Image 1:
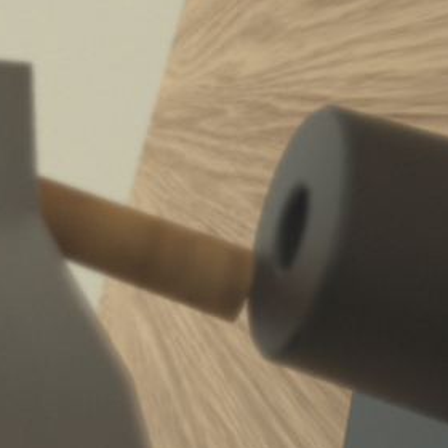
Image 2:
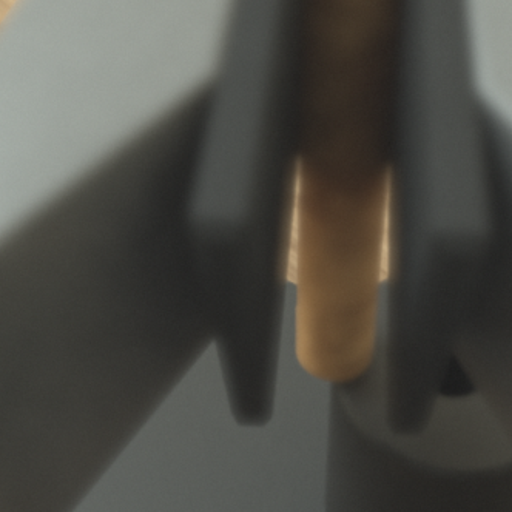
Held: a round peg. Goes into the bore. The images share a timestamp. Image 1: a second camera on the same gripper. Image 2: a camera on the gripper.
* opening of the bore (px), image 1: (290, 227)
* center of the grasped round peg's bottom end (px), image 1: (240, 285)
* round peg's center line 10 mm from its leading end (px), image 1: (120, 241)
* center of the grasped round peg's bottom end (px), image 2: (334, 347)
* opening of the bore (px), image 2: (448, 357)
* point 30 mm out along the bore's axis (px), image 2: (505, 47)
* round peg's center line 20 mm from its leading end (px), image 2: (344, 152)
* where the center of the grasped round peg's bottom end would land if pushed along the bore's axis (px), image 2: (334, 351)
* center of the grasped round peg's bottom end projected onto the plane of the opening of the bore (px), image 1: (246, 287)
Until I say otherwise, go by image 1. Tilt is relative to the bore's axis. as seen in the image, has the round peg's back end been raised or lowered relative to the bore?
it's been raised.
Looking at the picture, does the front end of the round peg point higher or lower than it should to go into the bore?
lower
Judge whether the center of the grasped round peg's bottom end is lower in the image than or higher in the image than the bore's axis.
lower
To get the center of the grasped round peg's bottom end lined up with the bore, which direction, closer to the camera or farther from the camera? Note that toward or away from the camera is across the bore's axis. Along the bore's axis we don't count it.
closer
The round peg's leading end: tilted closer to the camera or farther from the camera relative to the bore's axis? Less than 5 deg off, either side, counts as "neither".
neither
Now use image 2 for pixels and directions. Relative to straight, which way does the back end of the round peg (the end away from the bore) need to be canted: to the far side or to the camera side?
Camera side
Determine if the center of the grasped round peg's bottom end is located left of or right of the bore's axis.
left
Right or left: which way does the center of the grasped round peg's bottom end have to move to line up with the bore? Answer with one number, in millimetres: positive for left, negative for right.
-9
